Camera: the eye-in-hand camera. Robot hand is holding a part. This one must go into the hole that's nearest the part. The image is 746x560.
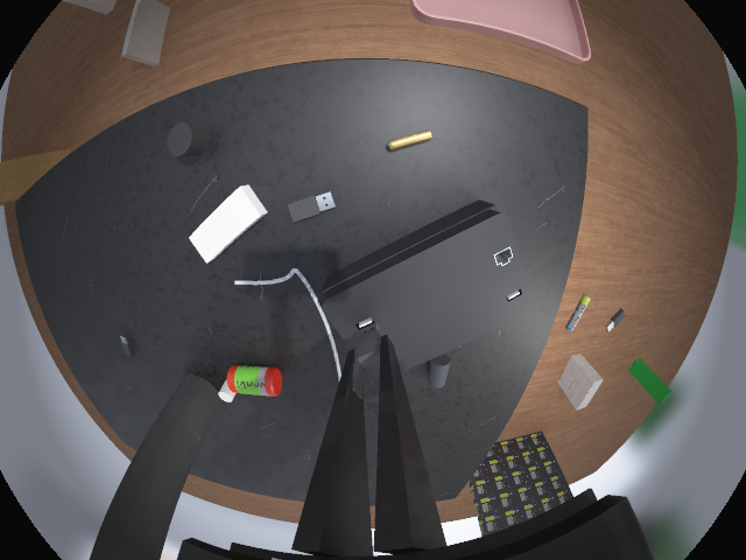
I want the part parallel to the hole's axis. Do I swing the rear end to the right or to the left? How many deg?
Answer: 1° left
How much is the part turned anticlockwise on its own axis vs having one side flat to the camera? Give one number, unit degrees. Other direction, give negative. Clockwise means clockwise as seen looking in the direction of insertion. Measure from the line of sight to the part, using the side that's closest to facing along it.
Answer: +26
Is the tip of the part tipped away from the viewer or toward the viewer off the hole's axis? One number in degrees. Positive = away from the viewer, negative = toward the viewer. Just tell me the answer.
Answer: +4
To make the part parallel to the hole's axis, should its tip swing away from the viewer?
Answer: No
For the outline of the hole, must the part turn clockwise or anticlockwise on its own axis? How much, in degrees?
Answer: 0°
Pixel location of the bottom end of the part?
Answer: (370,328)
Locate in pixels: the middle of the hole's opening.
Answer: (364,323)
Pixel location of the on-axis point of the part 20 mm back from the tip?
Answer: (370,344)
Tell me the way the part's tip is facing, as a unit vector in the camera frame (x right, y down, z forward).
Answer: [-0.04, -0.34, 0.94]
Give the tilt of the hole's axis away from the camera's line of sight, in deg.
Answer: 33
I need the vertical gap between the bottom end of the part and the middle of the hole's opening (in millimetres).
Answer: 2.4
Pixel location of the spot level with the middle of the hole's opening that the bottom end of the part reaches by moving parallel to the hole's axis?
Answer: (370,326)
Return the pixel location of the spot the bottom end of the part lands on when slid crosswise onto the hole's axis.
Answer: (364,325)
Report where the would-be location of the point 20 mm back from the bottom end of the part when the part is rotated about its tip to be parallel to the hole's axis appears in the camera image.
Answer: (370,346)
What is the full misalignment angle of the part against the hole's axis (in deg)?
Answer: 4
